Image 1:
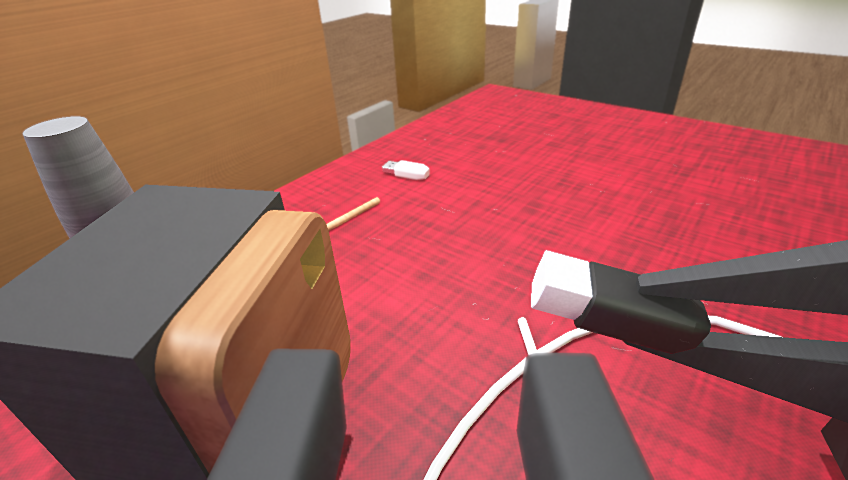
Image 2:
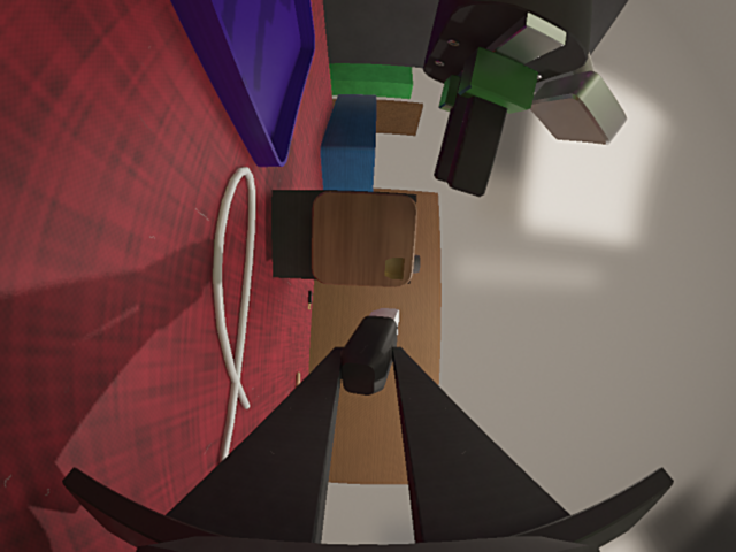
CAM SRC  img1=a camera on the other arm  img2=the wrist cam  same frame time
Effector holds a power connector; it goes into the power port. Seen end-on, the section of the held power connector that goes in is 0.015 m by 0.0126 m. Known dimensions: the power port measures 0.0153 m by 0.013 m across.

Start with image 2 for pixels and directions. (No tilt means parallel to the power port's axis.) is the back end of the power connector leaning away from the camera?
no
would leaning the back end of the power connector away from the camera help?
yes
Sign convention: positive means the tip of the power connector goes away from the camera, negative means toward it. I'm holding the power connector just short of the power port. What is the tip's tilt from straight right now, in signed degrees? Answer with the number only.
5
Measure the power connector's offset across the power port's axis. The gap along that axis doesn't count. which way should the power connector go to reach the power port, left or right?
right
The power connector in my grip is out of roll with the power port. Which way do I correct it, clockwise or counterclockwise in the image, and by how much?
Clockwise, by 3°.
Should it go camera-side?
Yes.
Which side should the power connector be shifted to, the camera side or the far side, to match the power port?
The camera side, 7.0 mm.
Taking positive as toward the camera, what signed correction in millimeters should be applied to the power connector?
+7.0 mm
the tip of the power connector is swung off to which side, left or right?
right
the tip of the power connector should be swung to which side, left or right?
left
